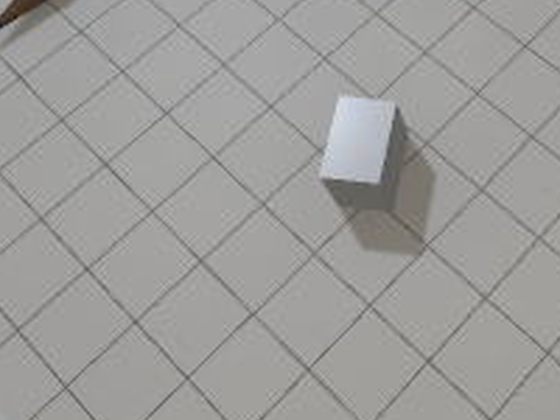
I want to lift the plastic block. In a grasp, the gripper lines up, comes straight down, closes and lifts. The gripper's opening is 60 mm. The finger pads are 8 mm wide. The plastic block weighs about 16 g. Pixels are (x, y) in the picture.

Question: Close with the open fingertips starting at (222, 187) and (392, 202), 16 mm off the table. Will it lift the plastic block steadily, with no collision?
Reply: No.
